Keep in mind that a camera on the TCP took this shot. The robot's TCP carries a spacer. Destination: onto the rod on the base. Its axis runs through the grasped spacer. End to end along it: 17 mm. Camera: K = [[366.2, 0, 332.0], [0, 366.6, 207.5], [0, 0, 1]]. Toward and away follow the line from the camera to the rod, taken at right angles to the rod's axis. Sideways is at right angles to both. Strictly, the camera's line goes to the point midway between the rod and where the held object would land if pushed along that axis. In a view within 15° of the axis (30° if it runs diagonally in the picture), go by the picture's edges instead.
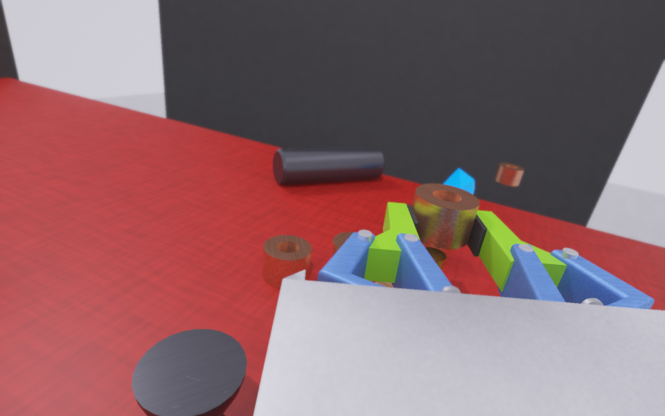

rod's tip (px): x=433, y=253
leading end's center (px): x=437, y=233
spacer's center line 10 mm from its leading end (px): x=442, y=212
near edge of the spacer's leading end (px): x=433, y=247
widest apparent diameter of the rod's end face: 26 px
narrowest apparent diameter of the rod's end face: 12 px
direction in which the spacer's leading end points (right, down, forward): [-0.10, 0.89, 0.44]
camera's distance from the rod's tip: 16.0 cm
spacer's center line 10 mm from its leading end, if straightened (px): x=443, y=212
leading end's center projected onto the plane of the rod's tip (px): x=432, y=251
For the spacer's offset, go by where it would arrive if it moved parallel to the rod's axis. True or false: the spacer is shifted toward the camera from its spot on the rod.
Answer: False
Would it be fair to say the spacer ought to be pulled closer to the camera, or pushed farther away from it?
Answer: pulled
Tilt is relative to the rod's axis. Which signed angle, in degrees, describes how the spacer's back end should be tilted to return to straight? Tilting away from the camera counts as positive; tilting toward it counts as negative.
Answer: +2°
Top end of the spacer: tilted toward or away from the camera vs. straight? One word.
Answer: toward
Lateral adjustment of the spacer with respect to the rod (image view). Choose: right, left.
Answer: Right
